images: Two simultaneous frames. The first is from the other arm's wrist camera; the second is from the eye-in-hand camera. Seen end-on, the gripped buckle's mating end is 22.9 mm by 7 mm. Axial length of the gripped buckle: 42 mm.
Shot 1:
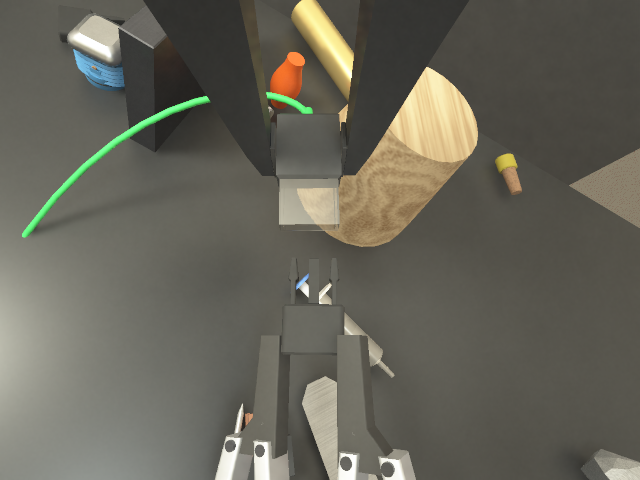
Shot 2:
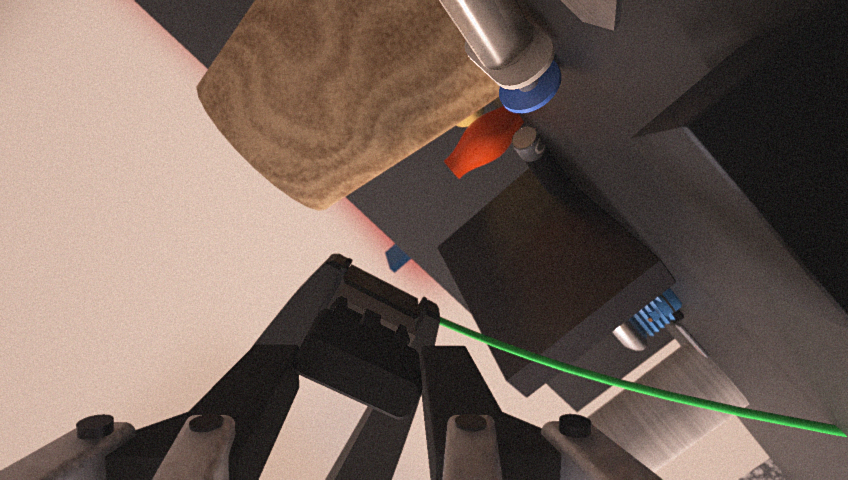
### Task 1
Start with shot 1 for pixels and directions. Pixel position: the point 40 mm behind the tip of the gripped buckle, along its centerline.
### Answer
(312, 350)

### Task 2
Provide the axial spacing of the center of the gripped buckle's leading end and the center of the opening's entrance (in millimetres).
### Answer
14 mm

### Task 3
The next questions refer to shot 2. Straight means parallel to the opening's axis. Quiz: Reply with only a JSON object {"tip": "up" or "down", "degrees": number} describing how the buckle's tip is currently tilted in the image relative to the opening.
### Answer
{"tip": "up", "degrees": 2}

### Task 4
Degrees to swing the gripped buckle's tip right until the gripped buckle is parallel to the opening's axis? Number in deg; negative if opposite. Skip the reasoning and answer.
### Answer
1

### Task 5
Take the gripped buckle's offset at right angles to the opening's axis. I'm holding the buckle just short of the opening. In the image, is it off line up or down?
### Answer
up

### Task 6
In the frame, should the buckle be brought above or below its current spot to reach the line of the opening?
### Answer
Below

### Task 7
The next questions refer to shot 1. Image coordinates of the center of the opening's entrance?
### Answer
(309, 227)

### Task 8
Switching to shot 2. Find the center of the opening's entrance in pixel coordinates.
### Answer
(368, 331)

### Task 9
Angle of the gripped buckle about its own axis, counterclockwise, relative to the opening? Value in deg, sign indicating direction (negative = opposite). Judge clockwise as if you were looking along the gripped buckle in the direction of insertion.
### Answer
1

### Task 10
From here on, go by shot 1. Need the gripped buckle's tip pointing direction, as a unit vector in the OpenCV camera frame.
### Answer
[0.01, -0.95, 0.31]

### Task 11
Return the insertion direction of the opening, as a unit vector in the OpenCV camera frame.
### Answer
[-0.01, -0.96, 0.28]

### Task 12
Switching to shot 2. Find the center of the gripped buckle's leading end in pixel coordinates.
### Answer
(368, 322)

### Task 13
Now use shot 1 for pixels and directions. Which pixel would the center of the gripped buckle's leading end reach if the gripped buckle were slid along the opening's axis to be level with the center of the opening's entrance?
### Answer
(313, 231)

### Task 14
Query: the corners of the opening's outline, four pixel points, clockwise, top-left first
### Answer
(282, 225), (335, 225), (334, 229), (283, 230)

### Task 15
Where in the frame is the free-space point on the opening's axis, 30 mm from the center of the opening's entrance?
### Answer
(309, 294)

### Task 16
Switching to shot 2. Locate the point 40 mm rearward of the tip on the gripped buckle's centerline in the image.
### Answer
(358, 375)

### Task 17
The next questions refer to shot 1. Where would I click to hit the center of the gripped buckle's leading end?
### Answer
(314, 259)

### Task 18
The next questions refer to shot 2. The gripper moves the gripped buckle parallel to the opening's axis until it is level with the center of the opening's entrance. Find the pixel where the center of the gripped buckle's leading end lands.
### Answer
(371, 311)

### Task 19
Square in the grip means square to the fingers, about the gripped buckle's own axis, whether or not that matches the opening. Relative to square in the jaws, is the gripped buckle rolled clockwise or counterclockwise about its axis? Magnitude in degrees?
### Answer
clockwise, 26 degrees
